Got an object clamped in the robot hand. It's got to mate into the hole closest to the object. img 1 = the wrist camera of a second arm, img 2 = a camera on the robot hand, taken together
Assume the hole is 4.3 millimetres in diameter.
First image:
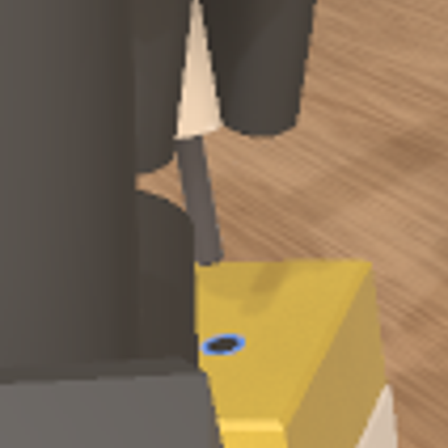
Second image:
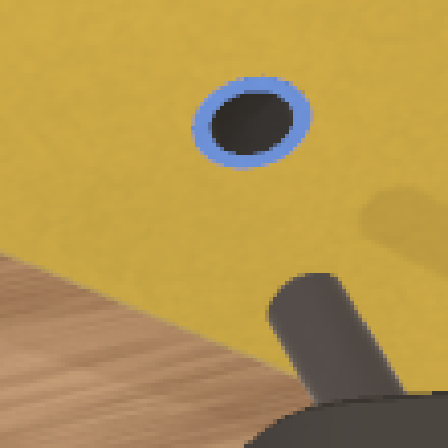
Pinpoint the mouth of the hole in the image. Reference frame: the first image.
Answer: (223, 345)

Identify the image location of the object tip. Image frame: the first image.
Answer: (210, 263)

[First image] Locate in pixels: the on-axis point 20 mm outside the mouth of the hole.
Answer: (202, 211)

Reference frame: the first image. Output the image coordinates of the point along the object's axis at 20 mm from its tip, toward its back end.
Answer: (183, 117)

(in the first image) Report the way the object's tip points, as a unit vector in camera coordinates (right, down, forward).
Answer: [0.19, 0.98, 0.03]

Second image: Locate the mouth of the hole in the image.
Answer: (251, 122)

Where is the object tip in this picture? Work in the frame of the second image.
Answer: (300, 294)

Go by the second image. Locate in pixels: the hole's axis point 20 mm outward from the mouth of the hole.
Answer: (333, 410)

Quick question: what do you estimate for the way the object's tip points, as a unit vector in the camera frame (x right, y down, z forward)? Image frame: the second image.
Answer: [-0.44, -0.72, 0.54]

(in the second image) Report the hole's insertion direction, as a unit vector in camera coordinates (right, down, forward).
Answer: [-0.25, -0.73, 0.64]

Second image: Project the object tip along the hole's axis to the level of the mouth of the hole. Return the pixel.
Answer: (251, 122)

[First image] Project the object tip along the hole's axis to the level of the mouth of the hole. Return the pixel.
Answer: (223, 345)

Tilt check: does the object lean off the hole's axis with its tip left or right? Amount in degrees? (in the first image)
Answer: Right, 1°

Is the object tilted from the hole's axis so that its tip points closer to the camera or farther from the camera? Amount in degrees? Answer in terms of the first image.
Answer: Closer, 12°

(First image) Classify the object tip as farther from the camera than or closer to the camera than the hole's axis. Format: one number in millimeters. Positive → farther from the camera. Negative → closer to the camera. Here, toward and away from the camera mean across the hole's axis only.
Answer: 0.0

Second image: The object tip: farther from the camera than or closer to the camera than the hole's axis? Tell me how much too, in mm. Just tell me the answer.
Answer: 0.0 mm

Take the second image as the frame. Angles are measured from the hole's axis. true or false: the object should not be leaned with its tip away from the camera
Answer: false
